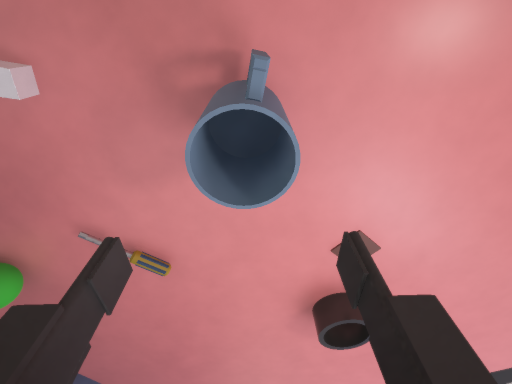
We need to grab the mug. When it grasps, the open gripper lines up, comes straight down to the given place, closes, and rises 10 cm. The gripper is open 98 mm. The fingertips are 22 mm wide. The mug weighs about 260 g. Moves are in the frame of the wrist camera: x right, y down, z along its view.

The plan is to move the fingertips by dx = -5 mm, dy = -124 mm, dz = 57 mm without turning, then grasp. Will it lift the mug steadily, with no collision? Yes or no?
Yes

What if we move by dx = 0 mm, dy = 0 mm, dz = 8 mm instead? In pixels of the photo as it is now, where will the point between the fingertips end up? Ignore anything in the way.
[235, 247]

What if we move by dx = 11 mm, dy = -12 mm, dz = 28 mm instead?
[256, 219]
